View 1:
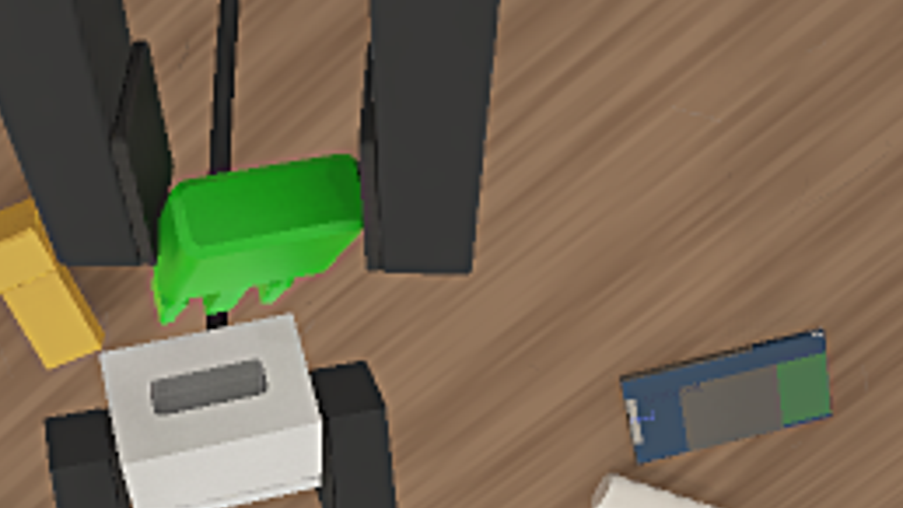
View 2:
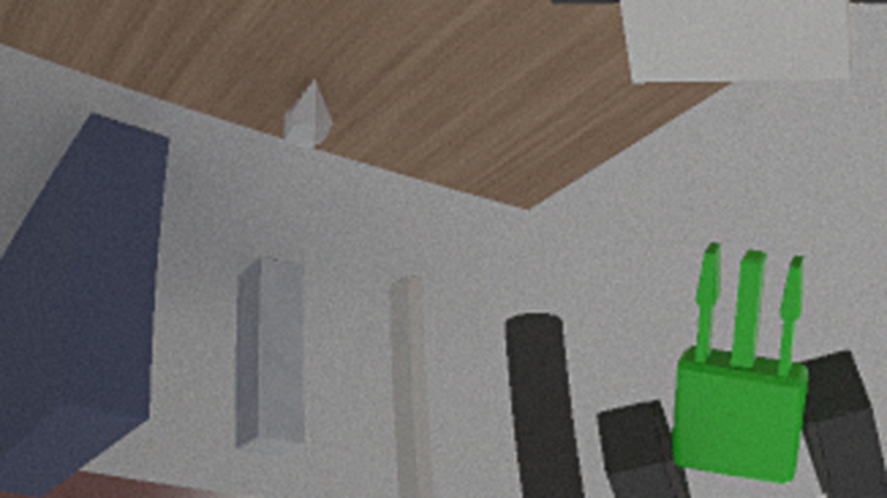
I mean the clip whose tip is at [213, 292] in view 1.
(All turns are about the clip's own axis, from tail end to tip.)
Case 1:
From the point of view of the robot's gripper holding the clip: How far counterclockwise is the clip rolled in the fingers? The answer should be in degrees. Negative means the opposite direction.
17
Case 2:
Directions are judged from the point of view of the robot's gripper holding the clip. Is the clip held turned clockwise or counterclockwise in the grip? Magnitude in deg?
Counterclockwise, 17°
